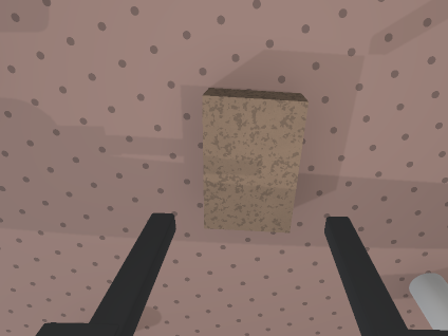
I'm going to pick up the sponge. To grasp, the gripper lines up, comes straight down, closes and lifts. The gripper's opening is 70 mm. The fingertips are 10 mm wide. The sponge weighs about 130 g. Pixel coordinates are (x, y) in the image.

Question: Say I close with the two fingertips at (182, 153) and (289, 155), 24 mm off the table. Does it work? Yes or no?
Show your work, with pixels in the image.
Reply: Way in: a finger hits the sponge at (291, 152).
Answer: No
